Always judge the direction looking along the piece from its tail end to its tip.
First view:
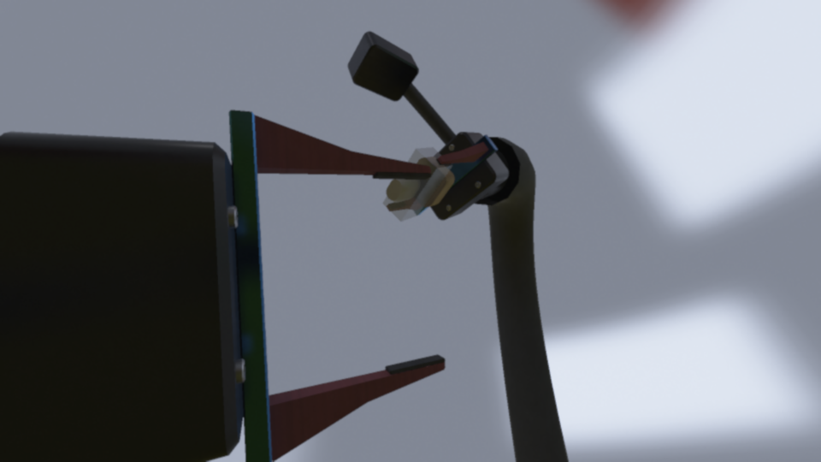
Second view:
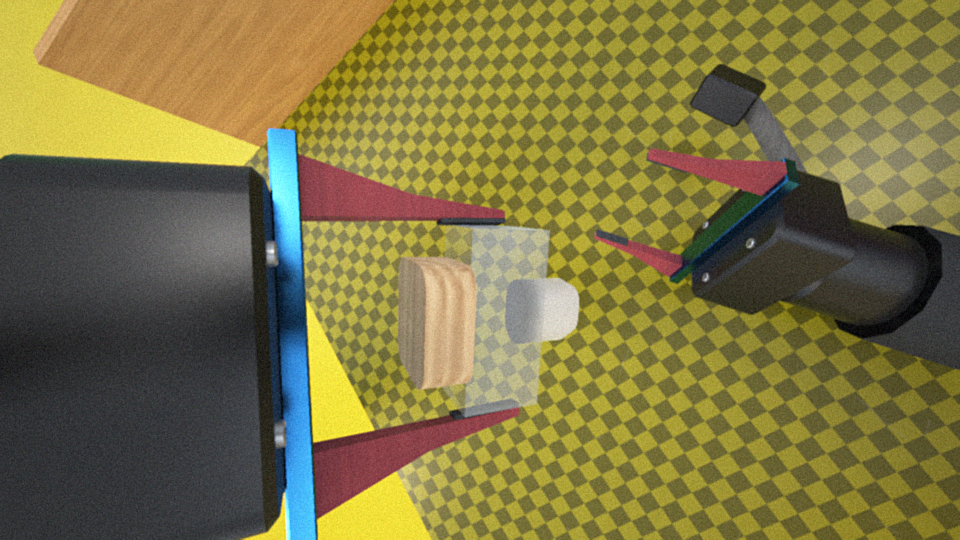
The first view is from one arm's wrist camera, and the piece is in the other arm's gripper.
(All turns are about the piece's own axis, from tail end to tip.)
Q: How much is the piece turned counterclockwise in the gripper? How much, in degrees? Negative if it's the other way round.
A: -13
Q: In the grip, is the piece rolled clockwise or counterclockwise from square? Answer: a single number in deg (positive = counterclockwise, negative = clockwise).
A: -13
